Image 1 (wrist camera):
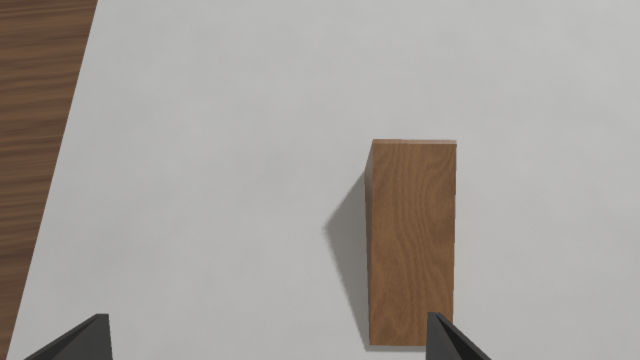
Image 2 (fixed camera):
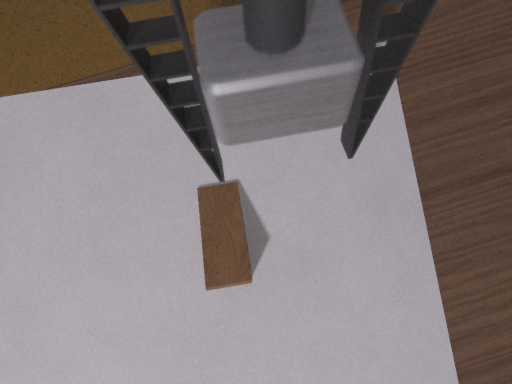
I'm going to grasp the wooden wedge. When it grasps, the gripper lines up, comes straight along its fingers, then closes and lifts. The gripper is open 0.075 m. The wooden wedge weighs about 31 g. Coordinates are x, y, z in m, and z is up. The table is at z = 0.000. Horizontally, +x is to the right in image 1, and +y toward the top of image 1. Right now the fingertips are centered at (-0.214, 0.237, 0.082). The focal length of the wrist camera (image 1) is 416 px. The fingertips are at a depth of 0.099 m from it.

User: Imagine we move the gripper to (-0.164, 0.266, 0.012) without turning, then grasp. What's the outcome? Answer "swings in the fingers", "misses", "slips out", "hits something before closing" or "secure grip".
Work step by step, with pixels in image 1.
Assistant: Open fingertips: (322, 267) and (500, 266)
Their height above the table: 0.012 m
Way in: clear.
The fingers overlap it by 0.005 m from their tips.
Width at the pads: 0.033 m
Once gripped, the pads press on it head-on.
Weight: about 31 g
Center of mass: (407, 221)
The pads can hold that.
Answer: secure grip

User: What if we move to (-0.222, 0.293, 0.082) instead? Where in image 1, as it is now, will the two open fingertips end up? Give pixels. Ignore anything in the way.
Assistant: (119, 132) and (382, 131)

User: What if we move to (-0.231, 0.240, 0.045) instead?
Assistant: (116, 331) and (347, 330)

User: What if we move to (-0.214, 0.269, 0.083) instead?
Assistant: (129, 212) and (416, 211)
